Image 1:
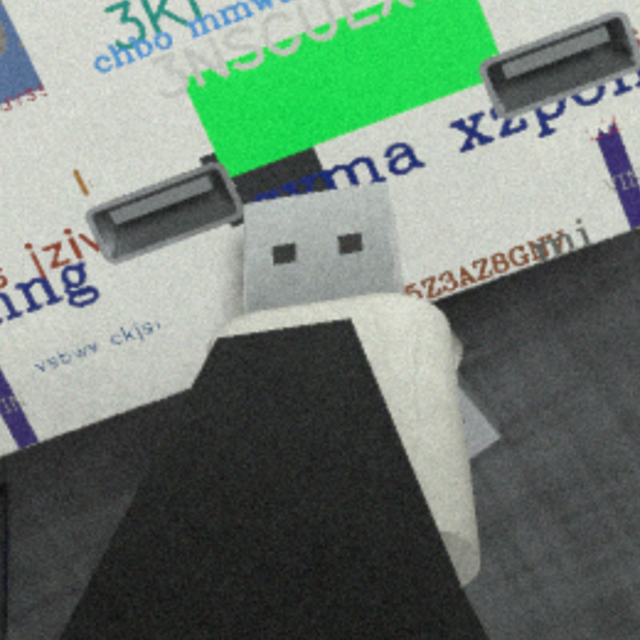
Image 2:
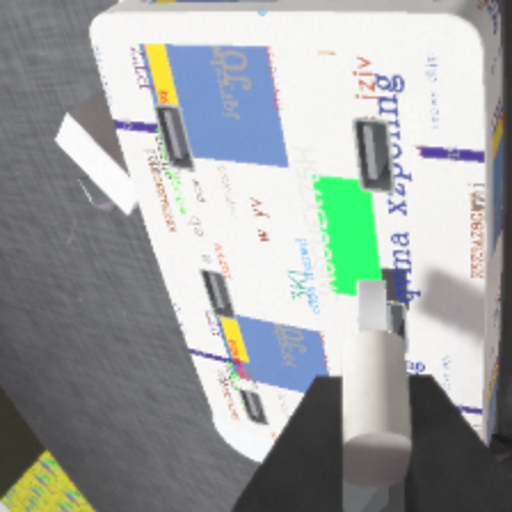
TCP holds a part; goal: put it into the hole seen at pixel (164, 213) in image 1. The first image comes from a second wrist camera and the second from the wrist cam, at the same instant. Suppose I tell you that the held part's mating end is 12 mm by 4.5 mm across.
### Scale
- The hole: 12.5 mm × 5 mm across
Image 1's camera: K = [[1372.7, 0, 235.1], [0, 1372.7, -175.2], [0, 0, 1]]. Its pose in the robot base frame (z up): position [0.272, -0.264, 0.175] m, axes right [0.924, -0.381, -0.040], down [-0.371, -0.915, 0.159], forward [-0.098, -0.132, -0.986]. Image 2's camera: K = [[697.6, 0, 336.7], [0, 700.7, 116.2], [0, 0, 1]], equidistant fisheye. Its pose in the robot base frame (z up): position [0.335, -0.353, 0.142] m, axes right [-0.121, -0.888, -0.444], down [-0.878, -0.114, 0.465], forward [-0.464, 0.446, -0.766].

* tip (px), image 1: x=319, y=207
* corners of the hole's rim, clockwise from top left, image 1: x=89, y=214, x=217, y=166, x=239, y=212, x=112, y=259
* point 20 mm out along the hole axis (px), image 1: x=151, y=352
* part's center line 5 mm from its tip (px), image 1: x=322, y=258
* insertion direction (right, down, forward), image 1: [0.00, -0.25, 0.97]
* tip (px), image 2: x=369, y=302
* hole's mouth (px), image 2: x=392, y=327
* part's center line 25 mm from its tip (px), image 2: x=375, y=435
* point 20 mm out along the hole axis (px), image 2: x=356, y=407
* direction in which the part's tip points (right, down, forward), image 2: [0.00, -0.58, 0.81]
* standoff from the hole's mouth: 8.7 mm
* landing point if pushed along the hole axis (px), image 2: x=385, y=269
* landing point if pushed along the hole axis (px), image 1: x=314, y=156

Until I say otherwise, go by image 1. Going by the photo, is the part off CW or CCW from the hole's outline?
It's off 8.4° CW.

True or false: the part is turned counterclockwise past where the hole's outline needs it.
False

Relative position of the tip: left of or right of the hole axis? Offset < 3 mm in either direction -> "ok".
right

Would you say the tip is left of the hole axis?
no

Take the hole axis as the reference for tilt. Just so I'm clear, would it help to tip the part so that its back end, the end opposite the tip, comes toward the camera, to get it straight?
Yes

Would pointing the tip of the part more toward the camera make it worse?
Yes

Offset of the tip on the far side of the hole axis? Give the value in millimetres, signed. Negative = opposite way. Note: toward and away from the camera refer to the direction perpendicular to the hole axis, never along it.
-5.6

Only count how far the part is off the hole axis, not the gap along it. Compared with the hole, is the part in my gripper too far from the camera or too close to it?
It's too close to the camera.

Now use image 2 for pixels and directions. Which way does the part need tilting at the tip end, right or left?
Right

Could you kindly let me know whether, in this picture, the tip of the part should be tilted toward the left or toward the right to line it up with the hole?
The tip should be tilted toward the right.
